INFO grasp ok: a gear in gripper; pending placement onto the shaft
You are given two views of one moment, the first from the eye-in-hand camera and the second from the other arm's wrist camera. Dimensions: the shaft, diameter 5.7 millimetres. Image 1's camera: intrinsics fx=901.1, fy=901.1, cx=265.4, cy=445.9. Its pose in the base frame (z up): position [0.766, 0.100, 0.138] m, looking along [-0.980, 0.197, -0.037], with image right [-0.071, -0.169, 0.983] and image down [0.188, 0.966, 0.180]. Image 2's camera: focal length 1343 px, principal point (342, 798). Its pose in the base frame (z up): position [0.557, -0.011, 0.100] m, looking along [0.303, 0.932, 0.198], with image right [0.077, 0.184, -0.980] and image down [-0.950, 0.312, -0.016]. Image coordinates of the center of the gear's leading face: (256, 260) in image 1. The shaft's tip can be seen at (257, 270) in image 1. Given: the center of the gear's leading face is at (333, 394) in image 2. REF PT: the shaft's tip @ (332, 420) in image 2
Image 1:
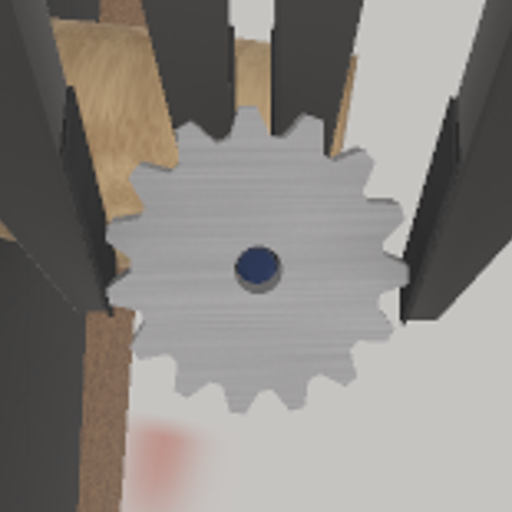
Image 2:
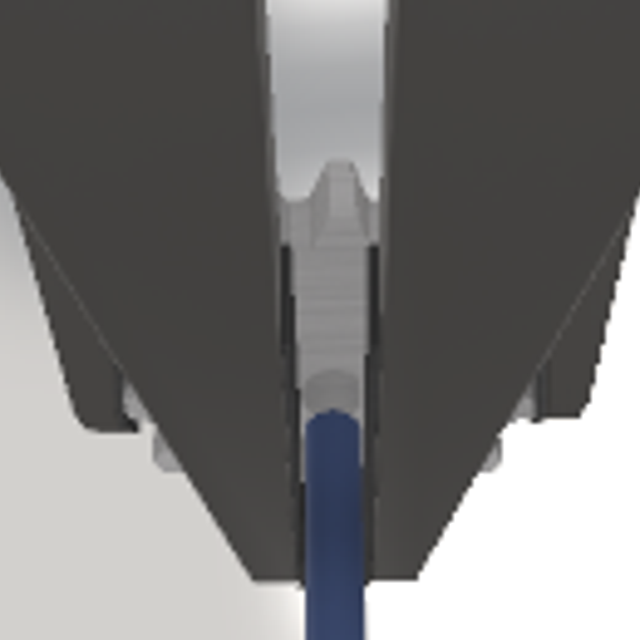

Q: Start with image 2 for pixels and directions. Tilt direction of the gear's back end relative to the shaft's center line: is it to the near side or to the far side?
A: far side
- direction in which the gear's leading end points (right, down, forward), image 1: [-0.05, -0.37, 0.93]
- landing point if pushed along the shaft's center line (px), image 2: (333, 409)
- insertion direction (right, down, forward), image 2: [0.01, 0.91, -0.41]
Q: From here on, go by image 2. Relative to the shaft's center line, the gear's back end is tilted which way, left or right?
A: left
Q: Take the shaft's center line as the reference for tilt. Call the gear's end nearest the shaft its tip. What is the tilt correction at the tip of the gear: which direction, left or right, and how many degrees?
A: Left, 1.6°
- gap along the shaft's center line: 1.8 mm
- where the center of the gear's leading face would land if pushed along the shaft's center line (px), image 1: (256, 259)
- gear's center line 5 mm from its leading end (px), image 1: (257, 267)
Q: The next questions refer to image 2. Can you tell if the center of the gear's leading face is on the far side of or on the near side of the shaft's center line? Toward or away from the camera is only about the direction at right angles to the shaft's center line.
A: near side
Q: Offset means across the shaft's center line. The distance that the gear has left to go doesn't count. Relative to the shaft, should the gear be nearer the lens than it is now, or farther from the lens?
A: Farther
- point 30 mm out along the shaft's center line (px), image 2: (329, 201)
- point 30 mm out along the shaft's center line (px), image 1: (261, 301)
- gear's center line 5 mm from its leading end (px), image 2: (331, 358)
